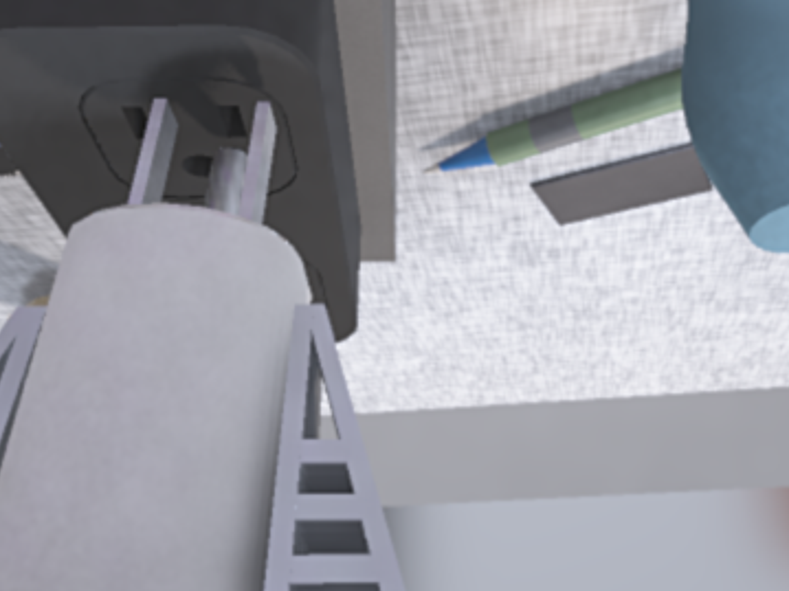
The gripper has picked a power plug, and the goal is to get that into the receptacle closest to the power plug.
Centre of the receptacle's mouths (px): [194, 143]
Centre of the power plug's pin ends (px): [224, 132]
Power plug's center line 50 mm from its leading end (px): [141, 573]
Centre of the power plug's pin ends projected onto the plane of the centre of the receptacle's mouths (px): [227, 114]

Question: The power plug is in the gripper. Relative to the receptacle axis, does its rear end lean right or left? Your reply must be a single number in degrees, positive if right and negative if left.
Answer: -1

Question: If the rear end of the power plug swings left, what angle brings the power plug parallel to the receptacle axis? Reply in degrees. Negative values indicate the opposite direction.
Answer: -1

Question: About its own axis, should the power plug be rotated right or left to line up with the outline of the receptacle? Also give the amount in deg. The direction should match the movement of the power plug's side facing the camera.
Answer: Left, 1°

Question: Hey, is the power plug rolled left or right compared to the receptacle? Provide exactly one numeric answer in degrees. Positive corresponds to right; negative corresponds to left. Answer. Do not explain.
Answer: +1

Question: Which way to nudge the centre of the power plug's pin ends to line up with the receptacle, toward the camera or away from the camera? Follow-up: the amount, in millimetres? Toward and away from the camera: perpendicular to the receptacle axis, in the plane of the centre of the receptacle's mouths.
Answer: Away, 8.2 mm

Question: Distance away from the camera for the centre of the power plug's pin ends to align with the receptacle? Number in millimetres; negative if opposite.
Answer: +8.2
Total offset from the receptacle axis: 9.0 mm
